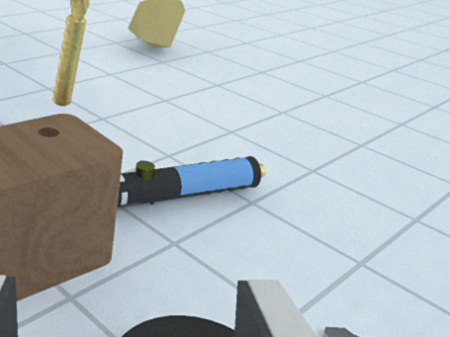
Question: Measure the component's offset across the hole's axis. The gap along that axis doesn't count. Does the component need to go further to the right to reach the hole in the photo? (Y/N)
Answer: N
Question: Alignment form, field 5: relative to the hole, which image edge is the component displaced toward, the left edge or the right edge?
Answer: Right edge
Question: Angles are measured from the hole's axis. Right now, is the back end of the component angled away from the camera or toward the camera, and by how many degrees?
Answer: Toward the camera, 4 degrees
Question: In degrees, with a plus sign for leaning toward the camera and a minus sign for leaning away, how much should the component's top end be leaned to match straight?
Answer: -4°
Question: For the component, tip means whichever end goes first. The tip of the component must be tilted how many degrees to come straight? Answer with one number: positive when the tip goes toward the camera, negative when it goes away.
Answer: +4°
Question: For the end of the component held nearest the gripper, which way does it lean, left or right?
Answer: right
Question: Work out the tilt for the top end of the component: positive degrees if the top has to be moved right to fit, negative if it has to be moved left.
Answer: -7°
